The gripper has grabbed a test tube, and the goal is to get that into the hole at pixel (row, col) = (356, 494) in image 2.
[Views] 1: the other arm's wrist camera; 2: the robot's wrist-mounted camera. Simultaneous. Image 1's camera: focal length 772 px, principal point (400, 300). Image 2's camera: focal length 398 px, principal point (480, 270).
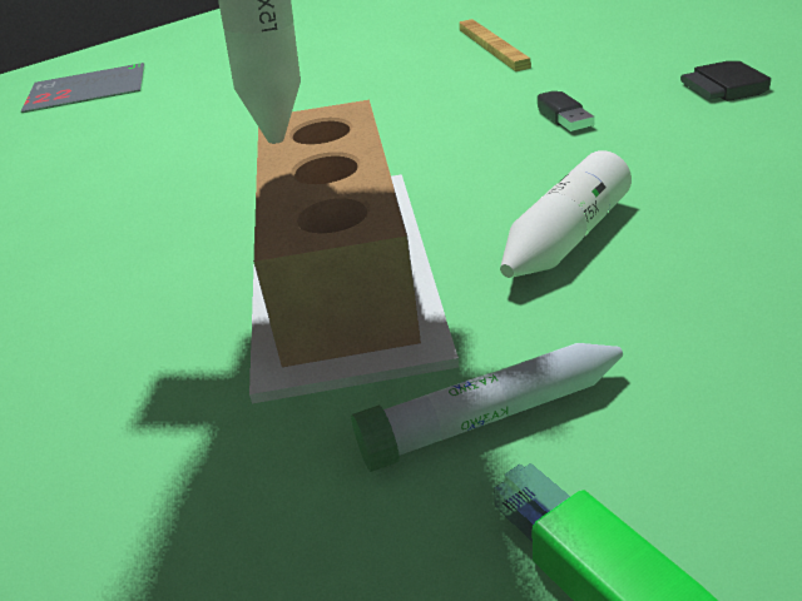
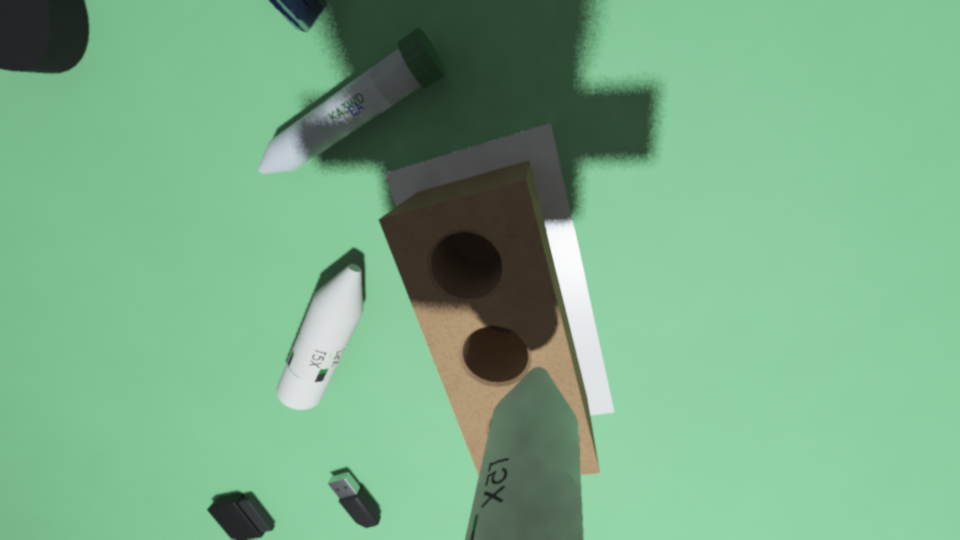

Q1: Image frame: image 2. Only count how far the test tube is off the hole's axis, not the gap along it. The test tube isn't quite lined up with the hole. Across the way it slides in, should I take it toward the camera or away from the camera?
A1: away
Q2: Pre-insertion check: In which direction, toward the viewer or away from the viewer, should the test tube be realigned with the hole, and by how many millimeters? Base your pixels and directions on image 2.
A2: Away from the viewer, 4.2 mm
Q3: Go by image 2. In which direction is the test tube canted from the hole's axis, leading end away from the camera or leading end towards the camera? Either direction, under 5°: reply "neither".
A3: neither
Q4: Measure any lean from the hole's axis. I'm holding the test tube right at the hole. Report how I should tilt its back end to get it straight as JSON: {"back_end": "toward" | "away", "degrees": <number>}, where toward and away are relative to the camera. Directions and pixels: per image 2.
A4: {"back_end": "toward", "degrees": 3}
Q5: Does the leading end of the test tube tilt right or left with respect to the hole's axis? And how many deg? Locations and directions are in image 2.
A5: Right, 3°
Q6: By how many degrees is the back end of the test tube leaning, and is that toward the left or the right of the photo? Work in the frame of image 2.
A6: 3°, toward the left.
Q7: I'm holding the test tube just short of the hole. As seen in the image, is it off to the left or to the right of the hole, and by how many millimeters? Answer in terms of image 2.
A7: To the right, 13.3 mm
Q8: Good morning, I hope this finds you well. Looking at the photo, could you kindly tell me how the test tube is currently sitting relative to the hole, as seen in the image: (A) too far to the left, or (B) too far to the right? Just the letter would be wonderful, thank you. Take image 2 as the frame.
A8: B
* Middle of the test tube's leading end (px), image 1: (275, 140)
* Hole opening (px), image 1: (325, 167)
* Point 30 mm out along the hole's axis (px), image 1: (309, 78)
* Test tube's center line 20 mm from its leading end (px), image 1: (266, 78)
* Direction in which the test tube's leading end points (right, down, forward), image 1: [0.05, 0.83, 0.56]
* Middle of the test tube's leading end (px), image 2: (539, 374)
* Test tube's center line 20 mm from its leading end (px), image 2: (533, 430)
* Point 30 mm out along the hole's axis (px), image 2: (482, 428)
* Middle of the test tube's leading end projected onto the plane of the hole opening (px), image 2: (539, 350)
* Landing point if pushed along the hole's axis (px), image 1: (283, 174)
